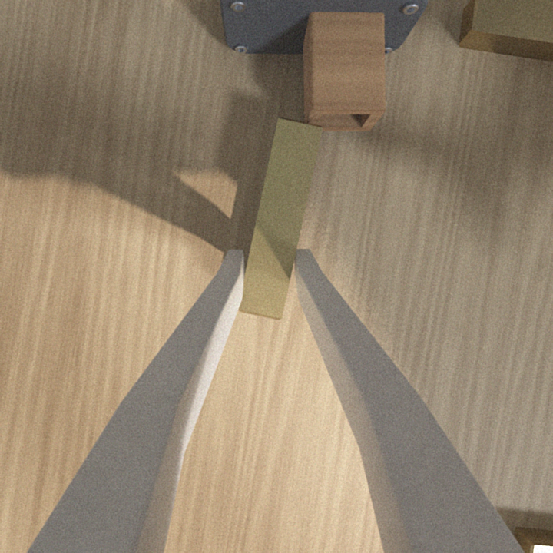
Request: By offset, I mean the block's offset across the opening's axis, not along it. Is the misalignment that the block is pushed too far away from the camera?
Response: No
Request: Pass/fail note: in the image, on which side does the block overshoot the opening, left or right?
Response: Left
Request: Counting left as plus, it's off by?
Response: 14 mm
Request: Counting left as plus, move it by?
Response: -14 mm
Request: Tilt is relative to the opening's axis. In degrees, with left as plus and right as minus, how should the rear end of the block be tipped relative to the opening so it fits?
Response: -12.9°
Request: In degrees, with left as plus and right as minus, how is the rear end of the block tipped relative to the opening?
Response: +12.9°
